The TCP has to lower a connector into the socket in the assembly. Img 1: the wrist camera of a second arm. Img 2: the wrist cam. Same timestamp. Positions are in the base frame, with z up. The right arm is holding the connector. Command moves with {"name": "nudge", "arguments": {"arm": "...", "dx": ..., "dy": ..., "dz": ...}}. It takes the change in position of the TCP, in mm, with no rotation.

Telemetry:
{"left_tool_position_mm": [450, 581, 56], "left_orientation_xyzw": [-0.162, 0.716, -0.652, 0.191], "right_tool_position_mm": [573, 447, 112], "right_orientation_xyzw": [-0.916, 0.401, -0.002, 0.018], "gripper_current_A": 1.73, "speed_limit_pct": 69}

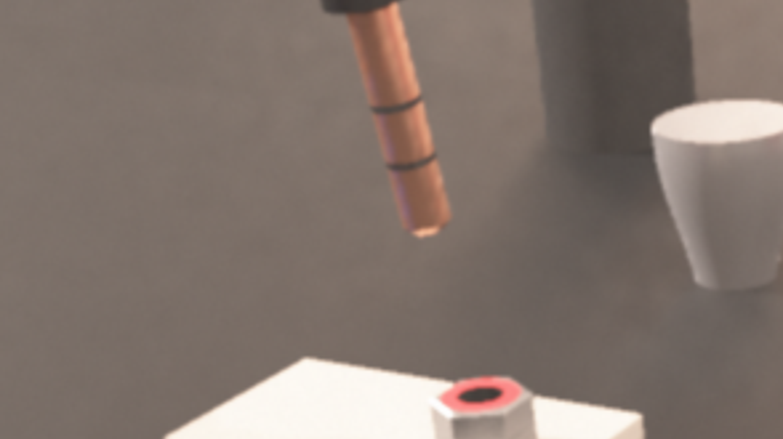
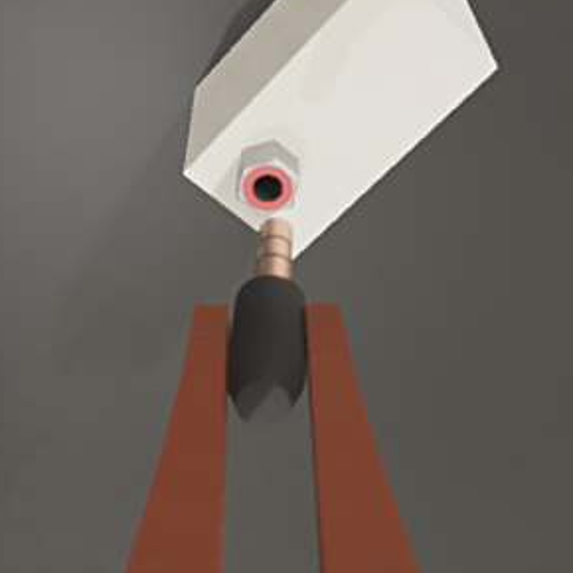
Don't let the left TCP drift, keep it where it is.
{"name": "nudge", "arguments": {"arm": "left", "dx": 0, "dy": 0, "dz": 0}}

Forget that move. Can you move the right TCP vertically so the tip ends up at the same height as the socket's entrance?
{"name": "nudge", "arguments": {"arm": "right", "dx": 0, "dy": 0, "dz": -23}}

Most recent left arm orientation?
[-0.162, 0.716, -0.652, 0.191]
